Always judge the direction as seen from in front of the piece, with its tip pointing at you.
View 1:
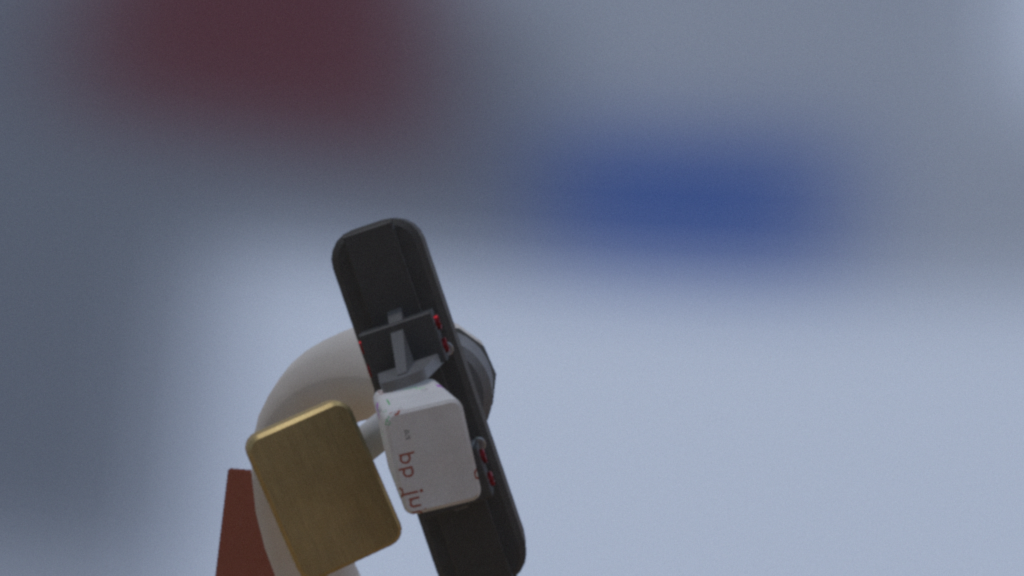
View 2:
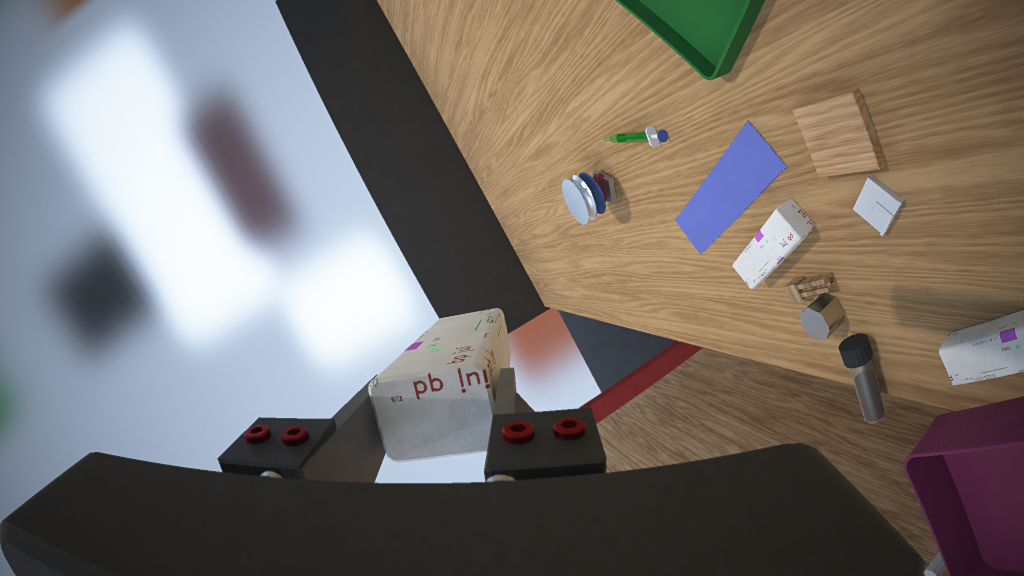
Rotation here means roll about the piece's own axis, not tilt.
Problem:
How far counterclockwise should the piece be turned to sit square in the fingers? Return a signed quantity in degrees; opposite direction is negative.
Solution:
6.3
